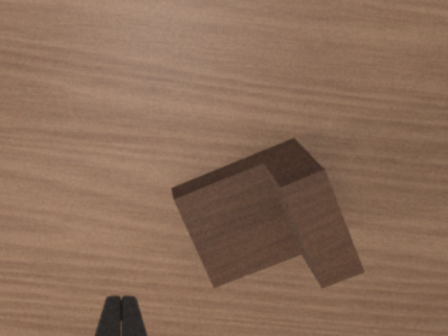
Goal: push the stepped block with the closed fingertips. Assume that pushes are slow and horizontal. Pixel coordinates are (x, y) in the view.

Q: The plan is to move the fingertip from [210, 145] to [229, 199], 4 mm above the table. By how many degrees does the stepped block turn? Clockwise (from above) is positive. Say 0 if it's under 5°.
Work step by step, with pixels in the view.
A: In the view, it goes mostly down.
The center of mass is at [274, 214]. Projected to the push's height, it's at [268, 203].
The push's line passes left of the center of mass.
Pushing down, left of the center of mass, turns it counterclockwise.
Answer: -20
